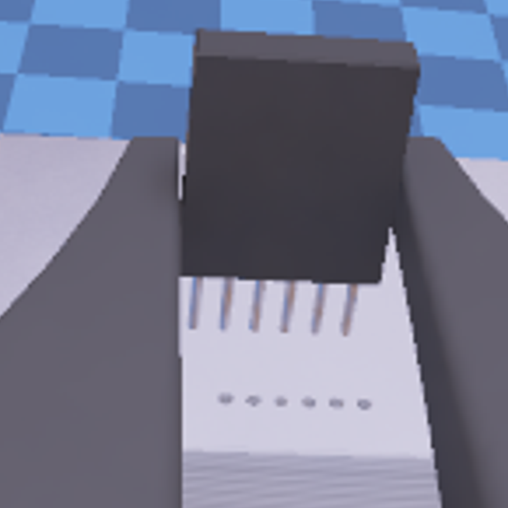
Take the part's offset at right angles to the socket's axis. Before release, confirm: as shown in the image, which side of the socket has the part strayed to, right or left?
Left

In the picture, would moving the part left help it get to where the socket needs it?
No

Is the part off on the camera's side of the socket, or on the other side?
the camera's side
